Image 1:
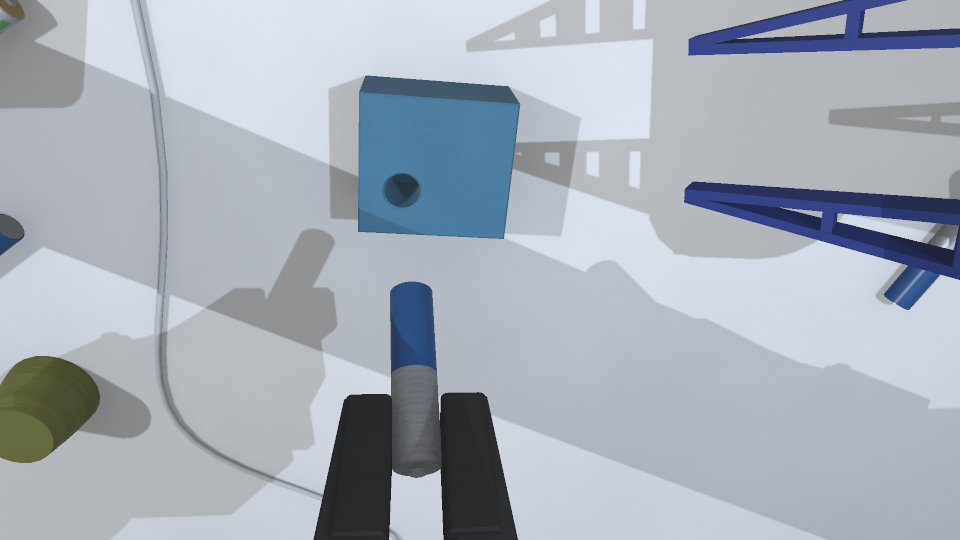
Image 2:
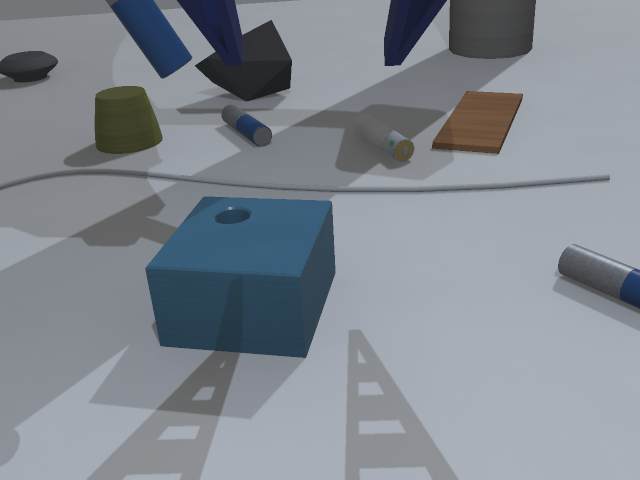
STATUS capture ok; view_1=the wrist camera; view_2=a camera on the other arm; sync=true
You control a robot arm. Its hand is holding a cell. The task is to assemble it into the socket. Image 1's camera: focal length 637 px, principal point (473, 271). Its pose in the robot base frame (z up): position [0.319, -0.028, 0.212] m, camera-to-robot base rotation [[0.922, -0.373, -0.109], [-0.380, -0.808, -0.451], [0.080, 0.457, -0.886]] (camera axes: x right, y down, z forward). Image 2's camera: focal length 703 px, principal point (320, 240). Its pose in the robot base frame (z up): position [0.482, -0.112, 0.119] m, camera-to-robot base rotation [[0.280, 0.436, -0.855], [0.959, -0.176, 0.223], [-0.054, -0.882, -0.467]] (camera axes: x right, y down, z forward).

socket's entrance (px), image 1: (402, 191)
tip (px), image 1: (411, 292)
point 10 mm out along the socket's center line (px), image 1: (401, 203)
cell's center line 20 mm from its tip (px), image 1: (413, 365)
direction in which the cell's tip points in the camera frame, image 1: [-0.08, -0.83, 0.56]
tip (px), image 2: (177, 68)
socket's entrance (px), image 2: (232, 215)
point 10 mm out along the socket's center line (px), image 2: (228, 185)
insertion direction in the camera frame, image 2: [0.05, 0.88, 0.47]
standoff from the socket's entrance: 46 mm
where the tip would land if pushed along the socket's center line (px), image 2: (199, 218)
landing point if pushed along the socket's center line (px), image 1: (412, 220)
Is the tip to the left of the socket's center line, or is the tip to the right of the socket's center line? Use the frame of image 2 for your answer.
left
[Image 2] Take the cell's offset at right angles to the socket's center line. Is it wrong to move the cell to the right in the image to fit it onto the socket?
No
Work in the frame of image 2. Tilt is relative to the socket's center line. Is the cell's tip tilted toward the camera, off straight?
Yes.
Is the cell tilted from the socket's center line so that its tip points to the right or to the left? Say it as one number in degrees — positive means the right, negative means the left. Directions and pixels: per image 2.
28
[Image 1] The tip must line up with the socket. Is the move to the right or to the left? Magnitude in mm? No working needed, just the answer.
3 mm left
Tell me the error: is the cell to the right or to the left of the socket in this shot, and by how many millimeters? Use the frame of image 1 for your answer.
To the right, 3 millimeters
